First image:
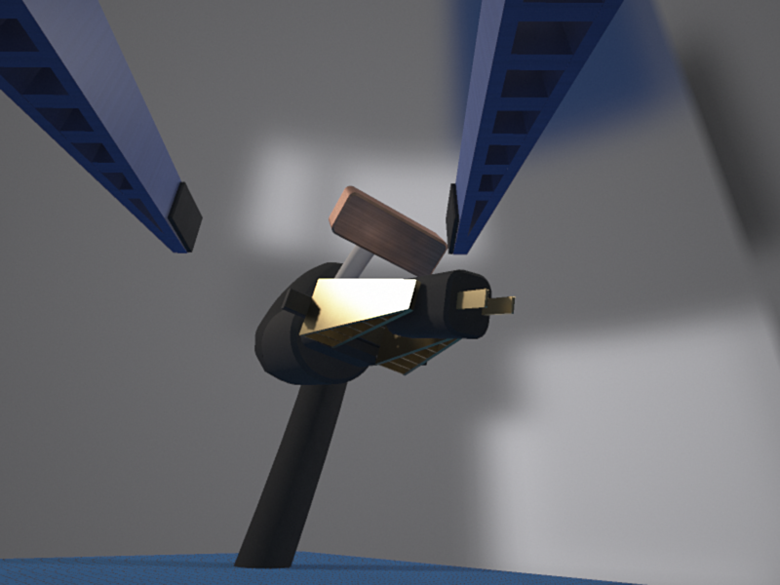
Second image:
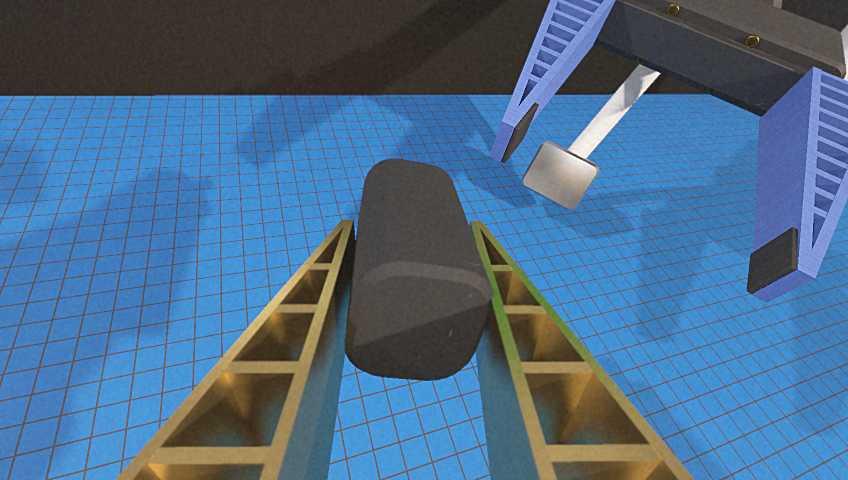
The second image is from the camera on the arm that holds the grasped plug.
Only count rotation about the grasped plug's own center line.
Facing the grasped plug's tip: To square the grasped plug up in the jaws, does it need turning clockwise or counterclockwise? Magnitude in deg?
clockwise, 12°
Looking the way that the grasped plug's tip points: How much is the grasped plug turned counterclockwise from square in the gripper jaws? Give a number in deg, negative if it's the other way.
-12
